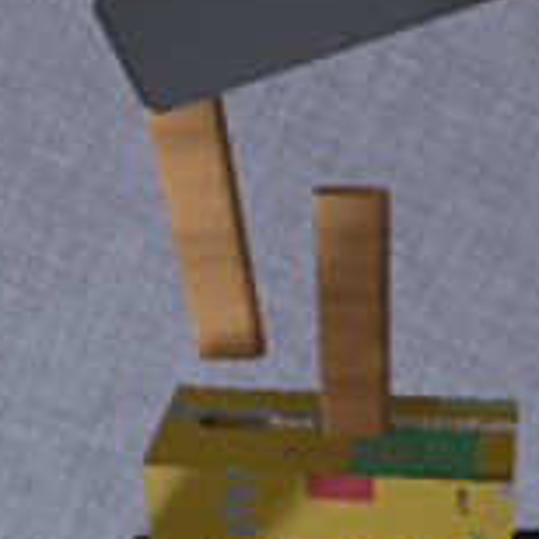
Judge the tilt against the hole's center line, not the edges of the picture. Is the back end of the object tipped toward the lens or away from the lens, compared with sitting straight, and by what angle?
Toward the lens, 5°

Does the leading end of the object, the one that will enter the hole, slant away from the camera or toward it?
away

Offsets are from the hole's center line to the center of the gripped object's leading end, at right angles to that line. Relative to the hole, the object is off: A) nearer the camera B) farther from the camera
B

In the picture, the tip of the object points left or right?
right
